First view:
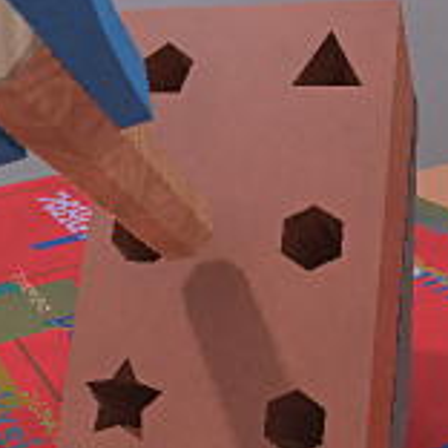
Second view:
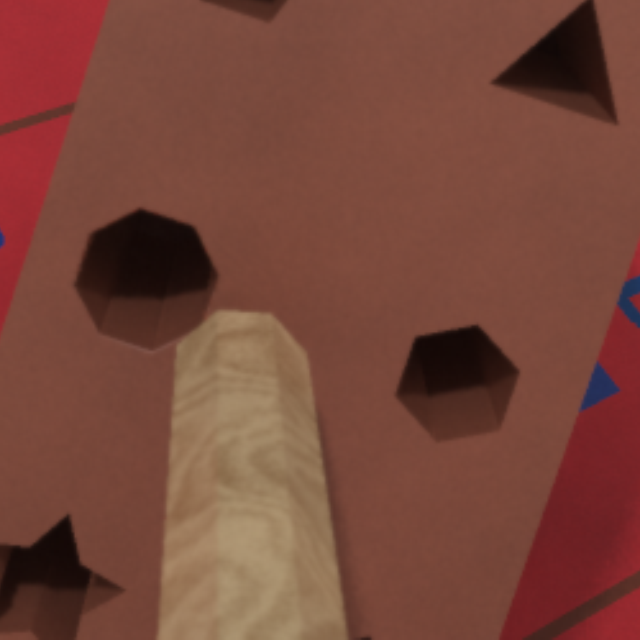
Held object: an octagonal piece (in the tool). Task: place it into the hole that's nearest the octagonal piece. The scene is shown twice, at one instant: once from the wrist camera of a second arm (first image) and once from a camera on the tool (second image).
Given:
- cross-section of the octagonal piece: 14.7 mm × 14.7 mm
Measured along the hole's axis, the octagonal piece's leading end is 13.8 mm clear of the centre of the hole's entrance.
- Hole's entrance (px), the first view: (144, 228)
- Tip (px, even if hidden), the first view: (179, 227)
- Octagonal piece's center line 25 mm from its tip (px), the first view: (147, 196)
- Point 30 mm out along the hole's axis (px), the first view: (98, 194)
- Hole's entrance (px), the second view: (146, 280)
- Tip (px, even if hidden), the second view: (239, 372)
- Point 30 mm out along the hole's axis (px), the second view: (121, 366)
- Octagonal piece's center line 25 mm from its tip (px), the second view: (243, 464)
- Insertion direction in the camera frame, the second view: [0.02, -0.07, 1.00]
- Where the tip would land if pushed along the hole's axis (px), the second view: (243, 333)
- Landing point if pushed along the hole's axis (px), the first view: (196, 241)
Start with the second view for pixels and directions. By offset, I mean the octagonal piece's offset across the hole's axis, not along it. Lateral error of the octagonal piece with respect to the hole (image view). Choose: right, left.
Right
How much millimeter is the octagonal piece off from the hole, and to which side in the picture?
13 mm to the right
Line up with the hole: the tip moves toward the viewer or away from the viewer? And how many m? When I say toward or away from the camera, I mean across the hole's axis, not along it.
0.004 m toward
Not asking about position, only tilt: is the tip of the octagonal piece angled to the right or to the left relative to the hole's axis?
Left
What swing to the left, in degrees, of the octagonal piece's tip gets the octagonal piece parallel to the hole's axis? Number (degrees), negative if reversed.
-3
